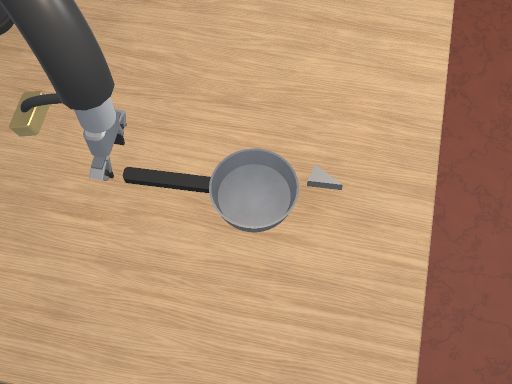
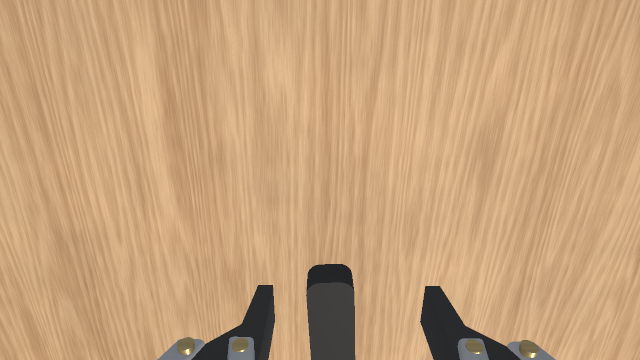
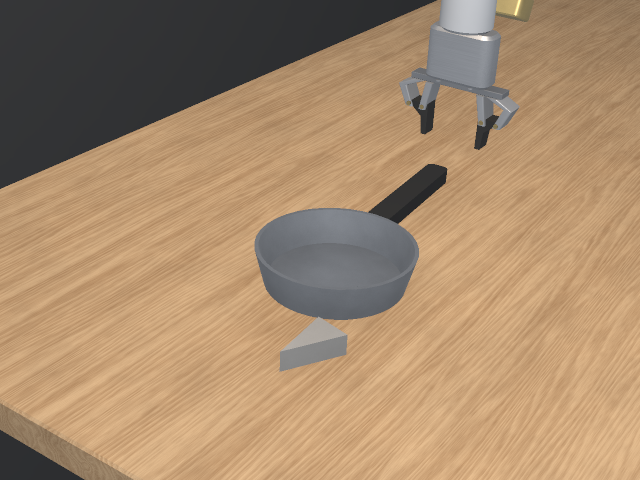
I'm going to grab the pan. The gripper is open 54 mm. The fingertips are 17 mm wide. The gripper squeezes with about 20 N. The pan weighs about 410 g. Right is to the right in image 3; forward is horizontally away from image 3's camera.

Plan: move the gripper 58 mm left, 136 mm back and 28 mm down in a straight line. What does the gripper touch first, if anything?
The pan
